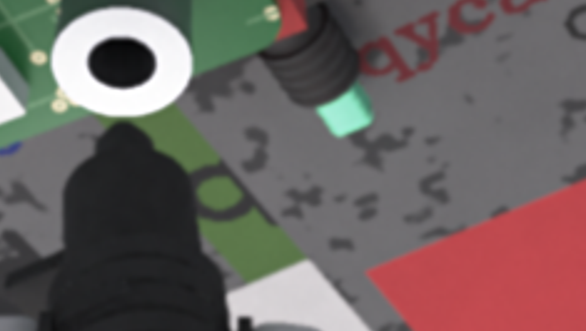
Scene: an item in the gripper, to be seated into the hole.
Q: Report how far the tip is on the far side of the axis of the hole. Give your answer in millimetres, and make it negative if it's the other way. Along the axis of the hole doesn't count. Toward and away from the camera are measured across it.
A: 1
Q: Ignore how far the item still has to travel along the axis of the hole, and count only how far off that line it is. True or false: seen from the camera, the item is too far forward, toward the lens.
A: False
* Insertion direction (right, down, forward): [-0.03, -0.63, 0.78]
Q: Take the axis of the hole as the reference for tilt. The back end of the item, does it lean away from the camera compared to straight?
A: No
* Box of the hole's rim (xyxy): [89, 37, 154, 88]
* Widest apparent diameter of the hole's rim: 66 px
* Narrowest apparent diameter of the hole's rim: 50 px
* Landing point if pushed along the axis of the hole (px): (126, 71)
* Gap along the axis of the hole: 11 mm
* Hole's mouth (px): (121, 63)
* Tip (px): (122, 132)
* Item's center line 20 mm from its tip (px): (132, 249)
